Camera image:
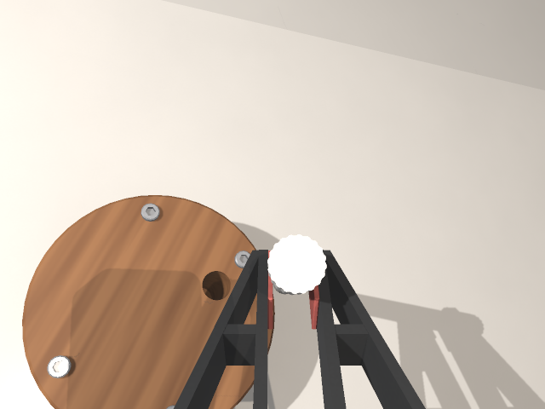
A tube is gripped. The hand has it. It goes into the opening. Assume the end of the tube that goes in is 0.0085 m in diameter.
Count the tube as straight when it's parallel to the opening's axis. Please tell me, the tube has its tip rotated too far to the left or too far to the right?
Too far to the right.

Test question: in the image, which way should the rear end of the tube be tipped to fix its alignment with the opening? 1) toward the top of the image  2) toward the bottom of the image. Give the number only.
1

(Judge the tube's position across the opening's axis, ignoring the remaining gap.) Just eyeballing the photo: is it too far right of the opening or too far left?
It's too far right.

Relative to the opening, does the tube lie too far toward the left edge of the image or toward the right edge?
It lies too far toward the right edge.

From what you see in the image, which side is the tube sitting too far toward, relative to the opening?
The right
